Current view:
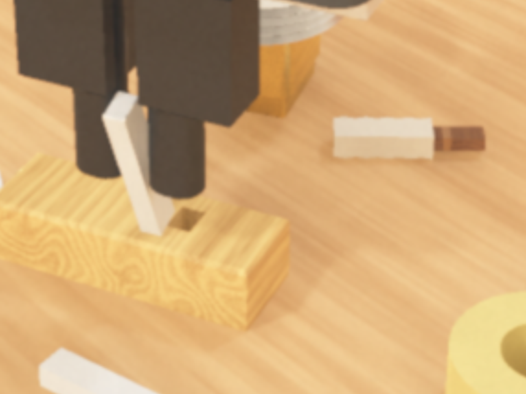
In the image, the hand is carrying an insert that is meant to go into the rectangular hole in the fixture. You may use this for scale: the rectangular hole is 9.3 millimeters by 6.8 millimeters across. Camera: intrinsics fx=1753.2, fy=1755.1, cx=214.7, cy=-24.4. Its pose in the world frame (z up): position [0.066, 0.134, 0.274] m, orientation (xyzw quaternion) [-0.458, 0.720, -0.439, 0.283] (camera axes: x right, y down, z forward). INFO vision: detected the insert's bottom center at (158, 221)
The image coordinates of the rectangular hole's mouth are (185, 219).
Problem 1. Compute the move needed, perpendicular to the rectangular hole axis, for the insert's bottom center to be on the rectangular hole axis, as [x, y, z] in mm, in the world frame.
[-0.1, -7.5, 0.0]
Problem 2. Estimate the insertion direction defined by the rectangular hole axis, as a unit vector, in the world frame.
[0.00, 0.00, -1.00]
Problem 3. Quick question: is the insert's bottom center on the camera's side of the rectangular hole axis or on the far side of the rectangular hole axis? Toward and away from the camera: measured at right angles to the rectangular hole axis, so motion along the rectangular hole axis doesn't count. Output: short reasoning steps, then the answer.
Bottom at (158, 221), rectangular hole at (185, 219)
Gap along the axis ≈ 1.5 mm
Pushed straight in, it lands at (158, 226)
Its miss has a component of 6.6 px towards the camera
Scale that way ≈ 2.31 px/mm
Offset = 6.6 / 2.31 = 2.9 mm
Answer: Camera's side
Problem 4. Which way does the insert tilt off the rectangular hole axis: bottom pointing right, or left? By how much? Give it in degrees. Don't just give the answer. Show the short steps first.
Bottom at (158, 221)
30 mm back along its center line: (132, 142)
If it were straight, that would be at (155, 119)
The difference has a component of 23.1 px left
At about 4.16 px/mm, that's 23.1 / 4.16 = 5.6 mm
Its rear end leans asin(5.6 / 30) = 11° that way, so its bottom points right
Answer: Right, 11 degrees
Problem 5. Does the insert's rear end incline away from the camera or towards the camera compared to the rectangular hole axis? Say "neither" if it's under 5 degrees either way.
Towards
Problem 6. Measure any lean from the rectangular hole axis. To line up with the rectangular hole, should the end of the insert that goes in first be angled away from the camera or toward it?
toward
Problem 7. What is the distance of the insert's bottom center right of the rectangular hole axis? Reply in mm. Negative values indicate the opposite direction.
-7.0
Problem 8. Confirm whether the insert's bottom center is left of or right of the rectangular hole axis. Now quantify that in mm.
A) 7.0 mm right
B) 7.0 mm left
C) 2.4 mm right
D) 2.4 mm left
B
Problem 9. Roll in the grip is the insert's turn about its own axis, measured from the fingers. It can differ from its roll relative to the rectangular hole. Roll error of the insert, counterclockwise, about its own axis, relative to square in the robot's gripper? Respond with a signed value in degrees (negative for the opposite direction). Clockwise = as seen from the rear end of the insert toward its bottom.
0
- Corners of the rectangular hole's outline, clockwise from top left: (182, 206), (205, 212), (189, 232), (165, 225)
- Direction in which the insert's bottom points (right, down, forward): [0.18, 0.72, 0.67]
